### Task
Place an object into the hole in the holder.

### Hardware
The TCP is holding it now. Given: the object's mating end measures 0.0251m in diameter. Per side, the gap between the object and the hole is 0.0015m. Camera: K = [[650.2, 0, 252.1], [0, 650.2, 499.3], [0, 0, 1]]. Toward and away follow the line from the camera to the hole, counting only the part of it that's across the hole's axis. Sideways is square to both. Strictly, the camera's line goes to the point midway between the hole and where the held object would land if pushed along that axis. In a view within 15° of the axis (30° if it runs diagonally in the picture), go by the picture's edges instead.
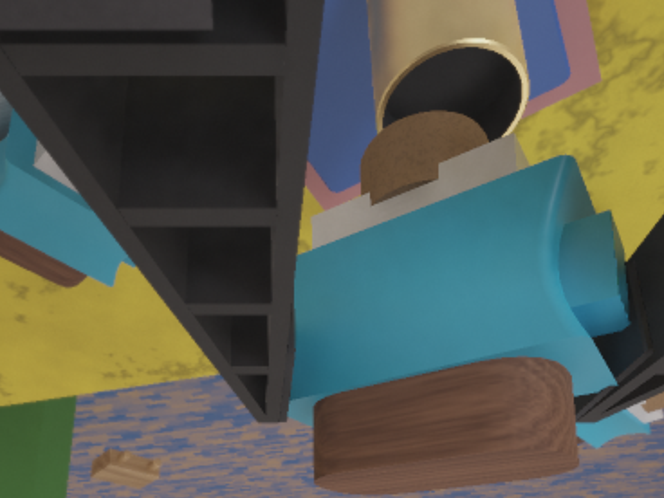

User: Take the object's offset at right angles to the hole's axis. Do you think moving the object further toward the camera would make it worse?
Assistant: Yes
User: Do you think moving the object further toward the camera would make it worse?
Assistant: Yes
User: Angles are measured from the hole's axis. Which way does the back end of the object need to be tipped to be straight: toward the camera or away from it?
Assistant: The back end needs to be tipped toward the camera.
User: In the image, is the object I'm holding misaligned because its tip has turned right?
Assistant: Yes
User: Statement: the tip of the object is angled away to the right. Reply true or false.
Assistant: true
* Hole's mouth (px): [450, 113]
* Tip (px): [422, 155]
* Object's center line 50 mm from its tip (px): [433, 392]
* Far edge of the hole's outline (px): [455, 164]
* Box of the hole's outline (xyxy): [382, 47, 522, 167]
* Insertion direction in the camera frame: [0.01, -0.94, 0.33]
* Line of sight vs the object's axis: 53°
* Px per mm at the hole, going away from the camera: 4.0
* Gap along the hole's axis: 12.4 mm
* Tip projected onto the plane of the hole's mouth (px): [417, 109]
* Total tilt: 10°
